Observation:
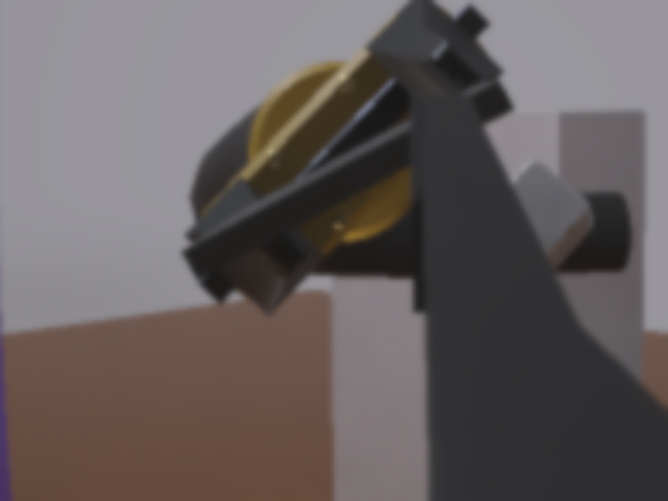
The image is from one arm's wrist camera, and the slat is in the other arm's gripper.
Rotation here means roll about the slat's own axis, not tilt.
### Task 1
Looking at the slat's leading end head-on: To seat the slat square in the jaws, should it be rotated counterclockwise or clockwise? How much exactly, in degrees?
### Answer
18 deg counterclockwise
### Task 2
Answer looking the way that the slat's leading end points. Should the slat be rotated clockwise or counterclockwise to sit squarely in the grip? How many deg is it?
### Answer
18 deg clockwise
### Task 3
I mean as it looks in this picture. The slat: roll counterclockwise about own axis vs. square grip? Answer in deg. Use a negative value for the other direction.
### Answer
-18
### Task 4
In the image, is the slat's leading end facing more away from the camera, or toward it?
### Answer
toward
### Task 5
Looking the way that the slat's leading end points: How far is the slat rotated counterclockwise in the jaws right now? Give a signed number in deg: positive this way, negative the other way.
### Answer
18
